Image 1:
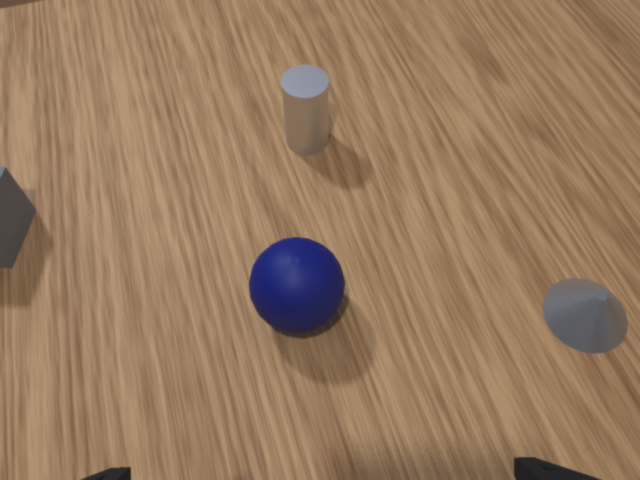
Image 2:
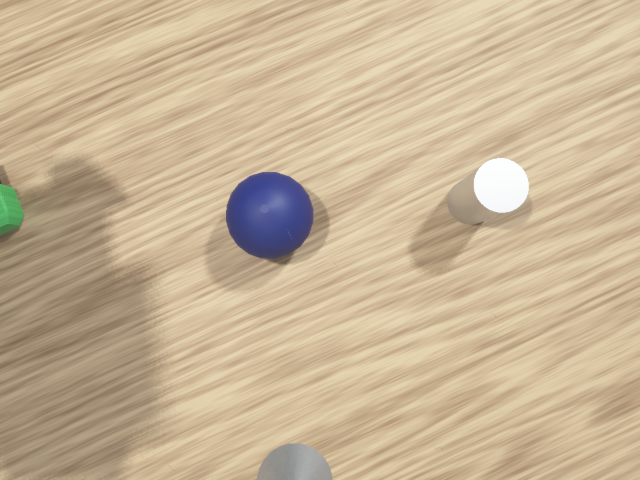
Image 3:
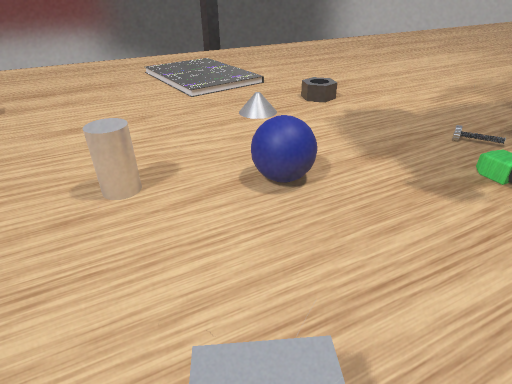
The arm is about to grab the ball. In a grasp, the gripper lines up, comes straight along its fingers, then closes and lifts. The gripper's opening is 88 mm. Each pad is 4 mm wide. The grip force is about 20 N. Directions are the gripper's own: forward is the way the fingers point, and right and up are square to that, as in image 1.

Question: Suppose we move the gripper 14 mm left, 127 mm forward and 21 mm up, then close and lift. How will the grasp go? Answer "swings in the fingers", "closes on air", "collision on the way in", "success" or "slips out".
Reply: closes on air

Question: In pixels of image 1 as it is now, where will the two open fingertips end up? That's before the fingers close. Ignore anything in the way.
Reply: (187, 302) and (385, 297)

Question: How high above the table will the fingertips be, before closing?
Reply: 52 mm

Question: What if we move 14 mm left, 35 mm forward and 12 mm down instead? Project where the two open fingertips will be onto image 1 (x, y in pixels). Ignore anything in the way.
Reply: (122, 461) and (424, 454)

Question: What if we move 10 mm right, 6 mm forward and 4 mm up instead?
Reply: (179, 449) and (545, 440)
